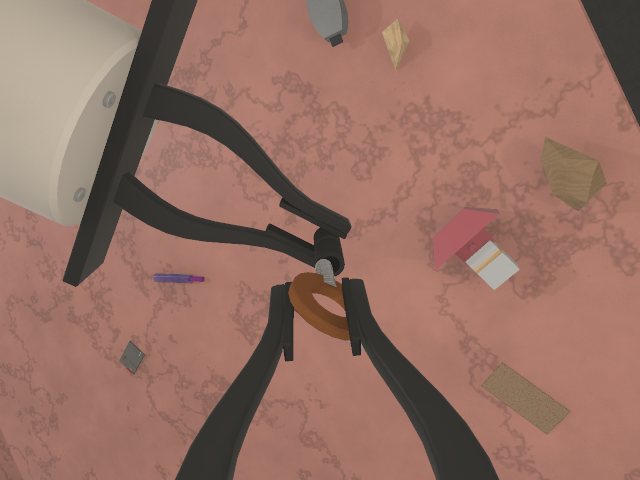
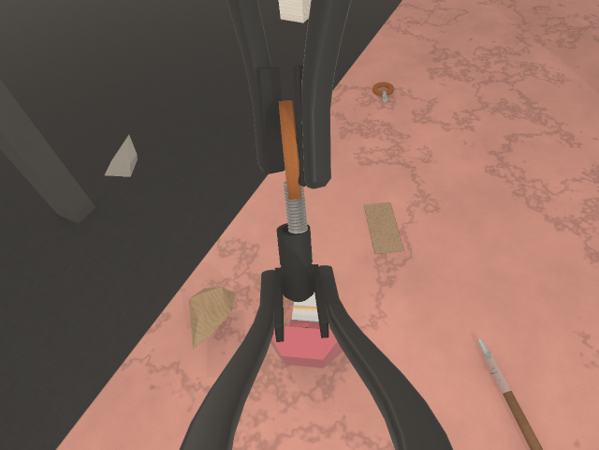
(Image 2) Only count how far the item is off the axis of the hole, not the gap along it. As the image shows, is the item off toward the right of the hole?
Yes
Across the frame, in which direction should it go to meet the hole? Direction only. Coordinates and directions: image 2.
left
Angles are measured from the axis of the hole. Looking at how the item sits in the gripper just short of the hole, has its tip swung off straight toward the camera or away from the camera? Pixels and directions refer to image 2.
Its tip has swung 1.7° toward the camera.
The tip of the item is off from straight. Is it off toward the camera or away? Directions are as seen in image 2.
toward
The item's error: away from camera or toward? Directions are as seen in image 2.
Toward the camera.
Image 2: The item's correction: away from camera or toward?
Away from the camera.
